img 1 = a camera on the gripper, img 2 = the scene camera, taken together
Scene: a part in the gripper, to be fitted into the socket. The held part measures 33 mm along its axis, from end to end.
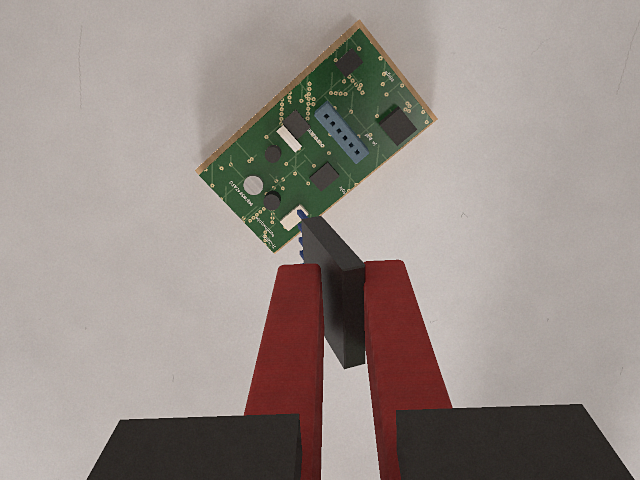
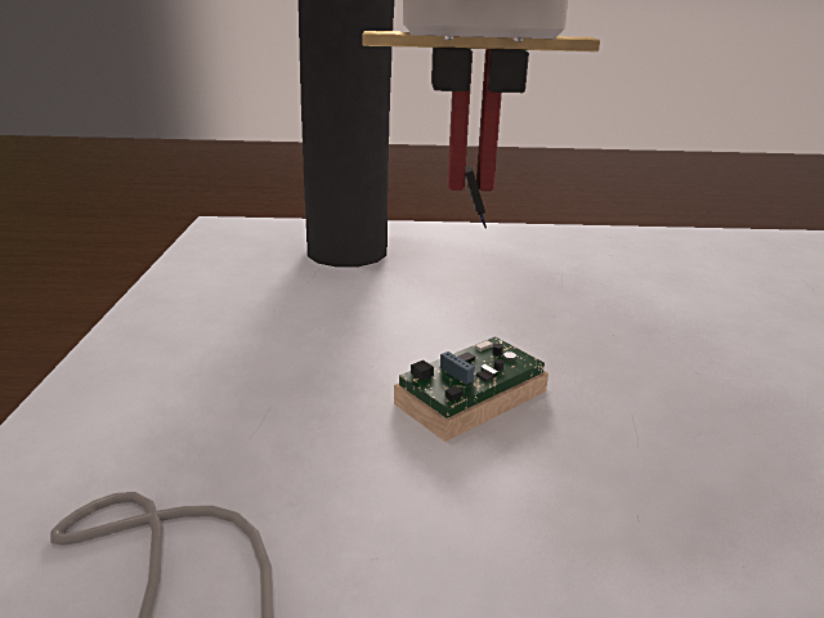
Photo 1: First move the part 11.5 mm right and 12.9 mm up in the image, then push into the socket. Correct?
Not yet. Tilt the part's rear end 20° left and 5° up in the image, pivoting on its tip. Turn it 38° counterclockwise, as seen from its rear end. Then make that move, and slide it straight in.
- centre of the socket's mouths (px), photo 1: (342, 134)
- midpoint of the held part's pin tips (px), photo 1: (301, 245)
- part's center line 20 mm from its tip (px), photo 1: (330, 285)
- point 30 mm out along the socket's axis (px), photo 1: (344, 149)
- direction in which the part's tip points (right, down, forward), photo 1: [-0.33, -0.40, 0.86]
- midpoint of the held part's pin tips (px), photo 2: (484, 224)
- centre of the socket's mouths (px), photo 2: (457, 360)
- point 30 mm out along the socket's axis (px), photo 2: (460, 316)
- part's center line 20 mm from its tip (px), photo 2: (474, 191)
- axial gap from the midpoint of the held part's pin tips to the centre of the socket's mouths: 82.4 mm
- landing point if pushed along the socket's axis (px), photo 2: (475, 350)
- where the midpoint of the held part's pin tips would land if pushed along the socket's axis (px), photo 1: (311, 168)
